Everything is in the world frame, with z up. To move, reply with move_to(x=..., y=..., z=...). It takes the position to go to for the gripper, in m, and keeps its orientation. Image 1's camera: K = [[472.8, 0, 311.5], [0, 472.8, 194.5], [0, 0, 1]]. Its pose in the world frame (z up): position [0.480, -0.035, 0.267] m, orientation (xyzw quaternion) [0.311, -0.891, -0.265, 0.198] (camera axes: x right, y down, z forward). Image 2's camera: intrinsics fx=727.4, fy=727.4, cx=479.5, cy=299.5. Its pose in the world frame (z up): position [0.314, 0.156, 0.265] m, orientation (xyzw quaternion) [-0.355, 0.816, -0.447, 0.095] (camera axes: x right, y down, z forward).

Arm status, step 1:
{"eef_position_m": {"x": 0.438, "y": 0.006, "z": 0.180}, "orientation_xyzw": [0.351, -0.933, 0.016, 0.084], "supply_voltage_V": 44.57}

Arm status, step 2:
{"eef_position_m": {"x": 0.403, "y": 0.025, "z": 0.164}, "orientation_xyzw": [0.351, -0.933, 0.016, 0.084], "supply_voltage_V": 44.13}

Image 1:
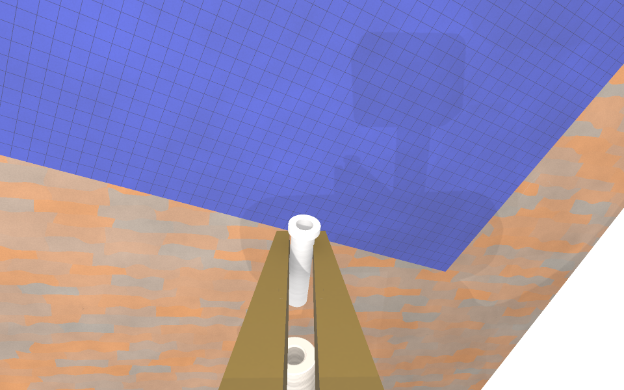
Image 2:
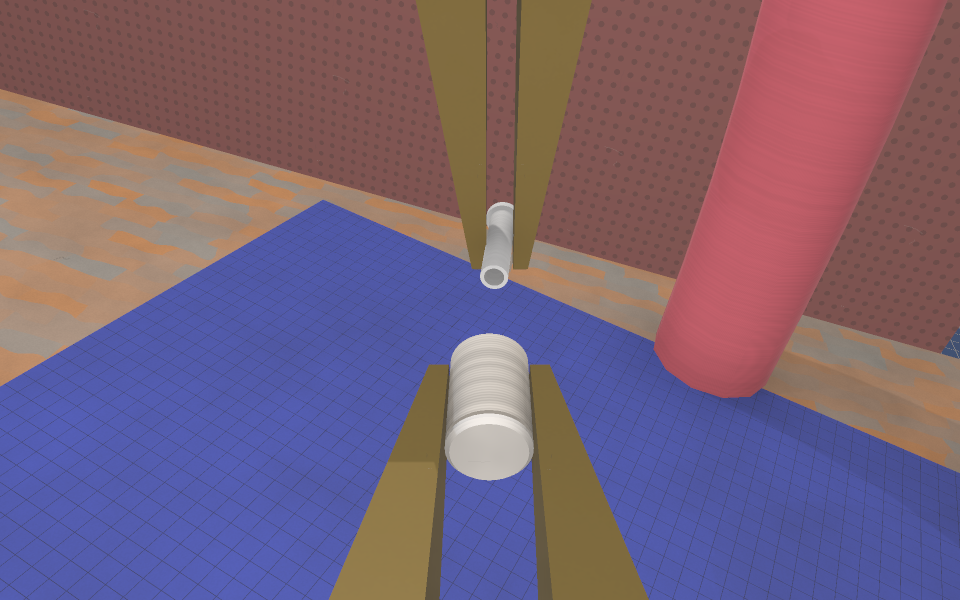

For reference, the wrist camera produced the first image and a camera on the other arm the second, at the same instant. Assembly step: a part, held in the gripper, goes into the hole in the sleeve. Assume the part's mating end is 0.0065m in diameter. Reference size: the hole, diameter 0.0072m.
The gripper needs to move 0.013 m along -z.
move_to(x=0.403, y=0.025, z=0.151)

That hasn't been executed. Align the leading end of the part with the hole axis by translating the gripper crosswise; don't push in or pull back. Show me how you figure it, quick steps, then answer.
Now at {"x": 0.403, "y": 0.025, "z": 0.164}
Move by {"x": 0.001, "y": 0.001, "z": -0.001}
x: 0.403 + 0.001 = 0.404
y: 0.025 + 0.001 = 0.026
z: 0.164 - 0.001 = 0.163
So: move_to(x=0.404, y=0.026, z=0.163)
